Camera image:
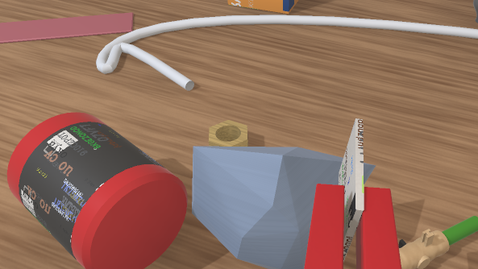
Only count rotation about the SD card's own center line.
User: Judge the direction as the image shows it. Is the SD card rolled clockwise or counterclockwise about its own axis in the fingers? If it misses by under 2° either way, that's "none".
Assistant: Clockwise
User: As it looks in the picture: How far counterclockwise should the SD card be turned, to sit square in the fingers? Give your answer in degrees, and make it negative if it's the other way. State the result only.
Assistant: +8
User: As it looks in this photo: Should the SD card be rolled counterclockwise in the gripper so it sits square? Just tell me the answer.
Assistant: Yes
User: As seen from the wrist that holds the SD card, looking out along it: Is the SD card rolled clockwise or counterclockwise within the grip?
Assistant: Clockwise
